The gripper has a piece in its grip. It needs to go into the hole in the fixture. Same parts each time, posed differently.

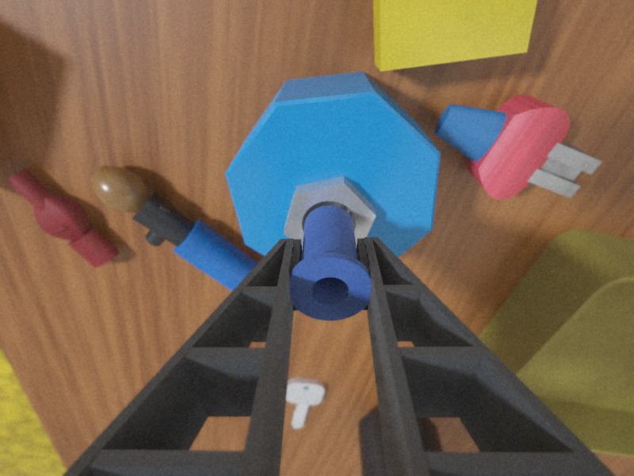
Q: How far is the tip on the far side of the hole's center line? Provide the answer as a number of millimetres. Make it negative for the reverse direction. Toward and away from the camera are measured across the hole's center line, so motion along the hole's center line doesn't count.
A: 0

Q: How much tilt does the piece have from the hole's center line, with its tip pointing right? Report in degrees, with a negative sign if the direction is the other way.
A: 0

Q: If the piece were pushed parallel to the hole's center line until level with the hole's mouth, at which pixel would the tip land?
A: x=328, y=224

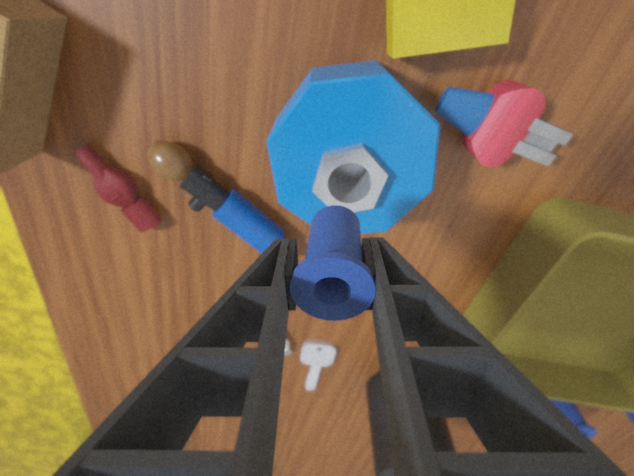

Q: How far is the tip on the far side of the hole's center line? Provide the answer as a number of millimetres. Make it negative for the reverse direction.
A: -1

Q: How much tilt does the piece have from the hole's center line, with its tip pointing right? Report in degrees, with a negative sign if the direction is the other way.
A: 3

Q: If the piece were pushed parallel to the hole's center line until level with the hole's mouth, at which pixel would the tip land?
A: x=333, y=183

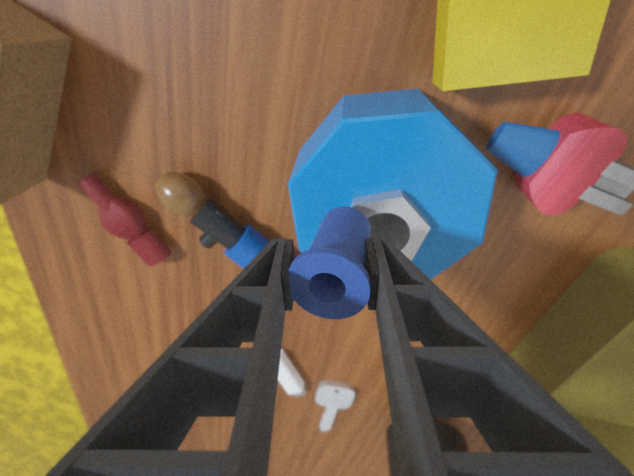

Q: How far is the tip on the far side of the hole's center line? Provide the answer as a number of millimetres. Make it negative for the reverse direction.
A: -6

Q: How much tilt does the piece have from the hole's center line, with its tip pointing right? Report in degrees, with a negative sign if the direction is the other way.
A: 8

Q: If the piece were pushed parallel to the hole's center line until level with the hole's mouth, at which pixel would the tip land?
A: x=345, y=220

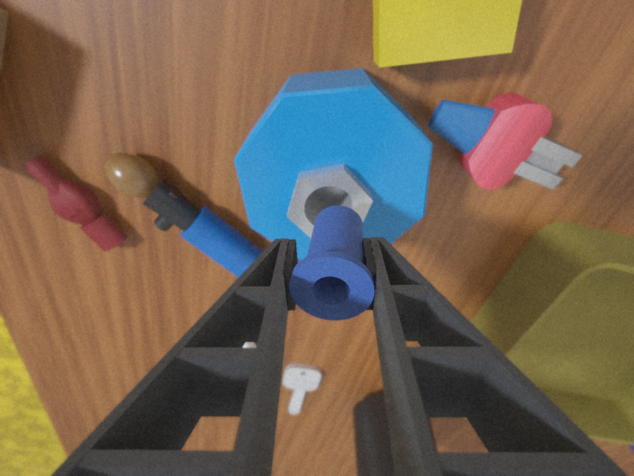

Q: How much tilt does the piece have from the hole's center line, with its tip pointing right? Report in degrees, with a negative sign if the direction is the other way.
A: 5

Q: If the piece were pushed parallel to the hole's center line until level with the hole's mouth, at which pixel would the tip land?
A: x=337, y=208
